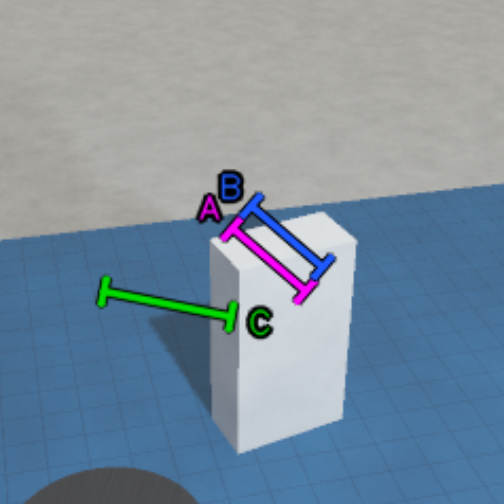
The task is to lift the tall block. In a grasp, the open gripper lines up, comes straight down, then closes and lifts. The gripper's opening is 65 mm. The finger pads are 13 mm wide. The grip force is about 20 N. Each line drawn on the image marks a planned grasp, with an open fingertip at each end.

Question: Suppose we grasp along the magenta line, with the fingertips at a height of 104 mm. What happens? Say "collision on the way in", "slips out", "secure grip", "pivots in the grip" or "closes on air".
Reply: secure grip
